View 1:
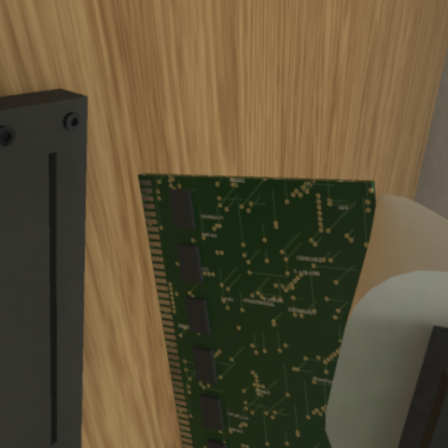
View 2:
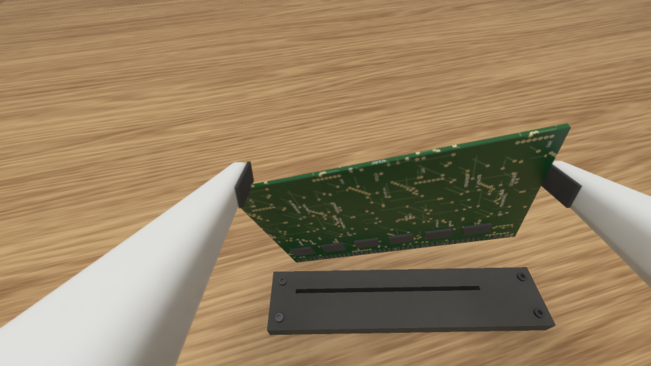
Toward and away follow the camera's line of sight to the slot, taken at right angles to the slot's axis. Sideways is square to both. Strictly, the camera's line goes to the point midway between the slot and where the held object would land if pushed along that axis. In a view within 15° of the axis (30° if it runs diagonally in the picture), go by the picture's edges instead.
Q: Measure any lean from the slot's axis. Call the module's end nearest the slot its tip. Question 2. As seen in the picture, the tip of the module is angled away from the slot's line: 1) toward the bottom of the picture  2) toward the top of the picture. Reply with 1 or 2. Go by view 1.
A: 1
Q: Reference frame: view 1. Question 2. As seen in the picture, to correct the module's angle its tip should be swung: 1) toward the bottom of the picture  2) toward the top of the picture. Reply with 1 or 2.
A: 2
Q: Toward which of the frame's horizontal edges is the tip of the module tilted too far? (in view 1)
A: Toward the bottom edge
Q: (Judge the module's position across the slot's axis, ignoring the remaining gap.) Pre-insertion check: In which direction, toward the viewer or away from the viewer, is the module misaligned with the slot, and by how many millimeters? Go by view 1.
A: Away from the viewer, 3.8 mm
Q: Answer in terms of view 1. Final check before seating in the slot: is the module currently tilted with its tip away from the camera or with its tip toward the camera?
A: It is tilted with its tip 14° away from the camera.
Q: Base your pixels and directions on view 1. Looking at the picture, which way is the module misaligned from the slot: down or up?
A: Up
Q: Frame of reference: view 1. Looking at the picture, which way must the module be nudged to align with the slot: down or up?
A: Down
